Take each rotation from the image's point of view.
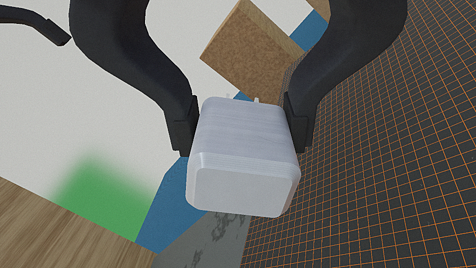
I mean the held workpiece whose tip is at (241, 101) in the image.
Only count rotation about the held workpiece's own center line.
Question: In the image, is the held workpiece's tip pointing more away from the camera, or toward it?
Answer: away
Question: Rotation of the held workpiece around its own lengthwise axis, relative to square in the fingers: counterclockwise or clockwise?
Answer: clockwise
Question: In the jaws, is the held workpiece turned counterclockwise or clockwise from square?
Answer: clockwise
